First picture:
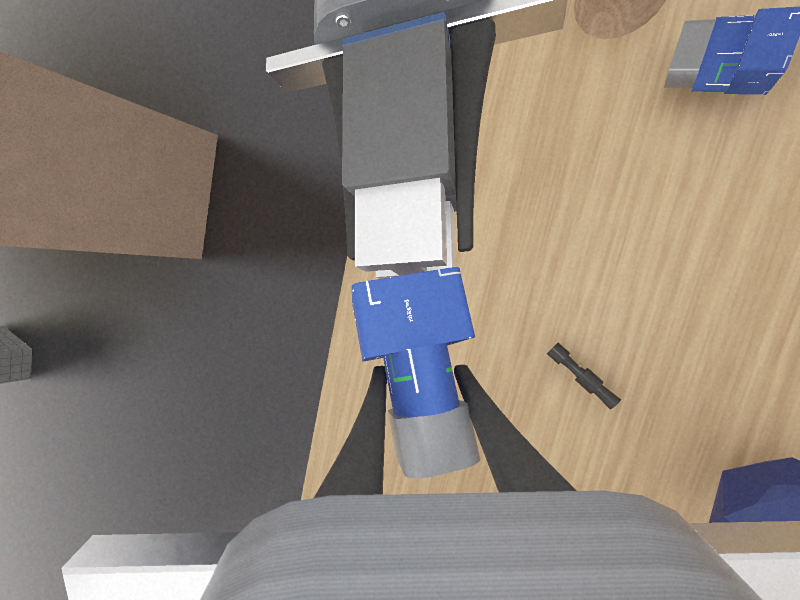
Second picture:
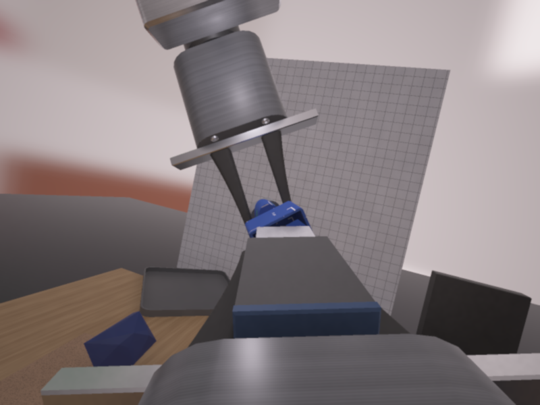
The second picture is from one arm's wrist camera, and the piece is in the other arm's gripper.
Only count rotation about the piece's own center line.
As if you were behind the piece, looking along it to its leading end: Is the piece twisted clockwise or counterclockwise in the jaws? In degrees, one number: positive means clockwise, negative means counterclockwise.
6
